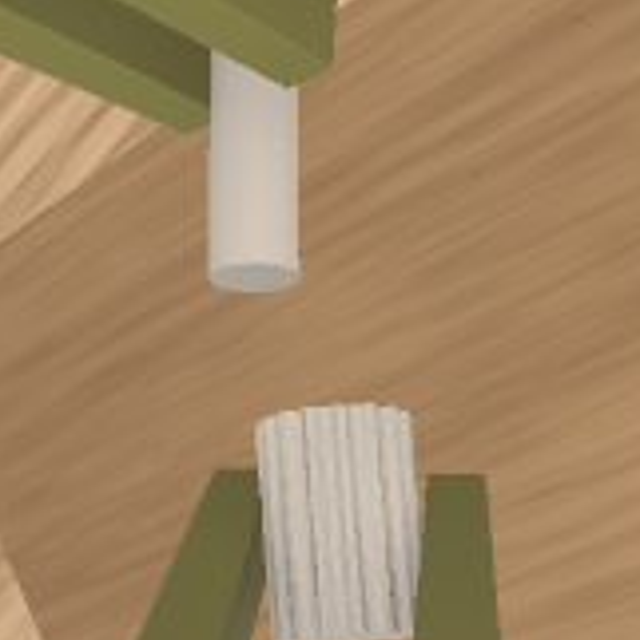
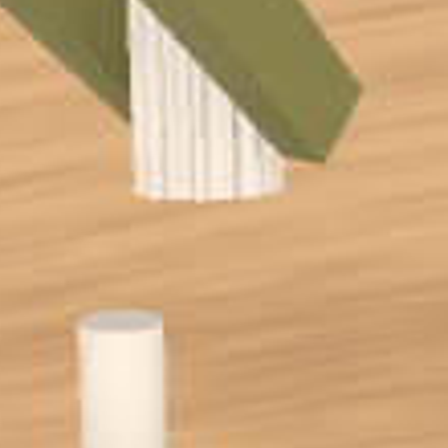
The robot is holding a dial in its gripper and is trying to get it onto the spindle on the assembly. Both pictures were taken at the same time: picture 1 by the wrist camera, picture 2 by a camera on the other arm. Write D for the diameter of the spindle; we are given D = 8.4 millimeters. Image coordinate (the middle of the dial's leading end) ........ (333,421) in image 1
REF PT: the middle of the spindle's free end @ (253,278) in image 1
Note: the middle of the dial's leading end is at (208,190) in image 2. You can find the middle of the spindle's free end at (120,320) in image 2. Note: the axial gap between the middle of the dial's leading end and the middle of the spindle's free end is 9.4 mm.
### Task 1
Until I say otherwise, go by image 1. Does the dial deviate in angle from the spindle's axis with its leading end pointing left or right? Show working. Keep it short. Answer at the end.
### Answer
Leading end at (333,421)
20 mm back along its center line: (348,615)
If it were straight, that would be at (338,615)
The difference has a component of 10.7 px right
At about 9.98 px/mm, that's 10.7 / 9.98 = 1.1 mm
Its tail end leans asin(1.1 / 20) = 3° that way, so its leading end points left
Final answer: Left
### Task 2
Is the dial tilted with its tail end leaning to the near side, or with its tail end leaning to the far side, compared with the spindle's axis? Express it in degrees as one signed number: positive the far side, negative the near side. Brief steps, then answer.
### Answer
If it were straight, the dial would be seen about 77° from end-on
It's seen about 78° from end-on
Its tail end leans 78 - 77 = 1° to the far side, so its leading end points to the near side
Final answer: +1
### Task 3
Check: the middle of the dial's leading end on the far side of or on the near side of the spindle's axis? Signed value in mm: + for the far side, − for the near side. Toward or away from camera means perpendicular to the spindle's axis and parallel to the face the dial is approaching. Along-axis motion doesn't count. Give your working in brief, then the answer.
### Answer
Image 1: leading end at (333,421), spindle at (253,278)
Image 2: leading end at (208,190), spindle at (120,320)
Let g be the gap along the axis, d the offset away from image 1's camera, and s the offset to the right in image 1
s ≈ 7.5 mm
In image 1 it looks 14.8 mm out along the axis: 0.95 g + 0.32 d - 0.01 s = 14.8
In image 2 it looks 9.7 mm across the axis (right is positive): 0.77 d - 0.64 s = 9.7
Solving: g = 9.3 mm, d = 18.8 mm
Final answer: +18.8
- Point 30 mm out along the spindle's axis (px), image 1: (258,602)
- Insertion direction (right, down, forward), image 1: [-0.04, -0.98, 0.18]
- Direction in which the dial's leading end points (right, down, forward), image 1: [-0.09, -0.98, 0.15]
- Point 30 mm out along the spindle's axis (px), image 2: (114,12)
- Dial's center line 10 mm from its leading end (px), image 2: (206,96)
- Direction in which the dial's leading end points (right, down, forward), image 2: [0.02, 0.94, 0.34]
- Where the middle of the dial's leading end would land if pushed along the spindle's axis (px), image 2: (209,274)
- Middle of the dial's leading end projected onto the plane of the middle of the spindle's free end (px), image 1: (331,334)
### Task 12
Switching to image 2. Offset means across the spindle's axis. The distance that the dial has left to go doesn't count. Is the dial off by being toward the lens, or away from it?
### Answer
Away from the lens, 18.0 mm.
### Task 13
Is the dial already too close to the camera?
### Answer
No
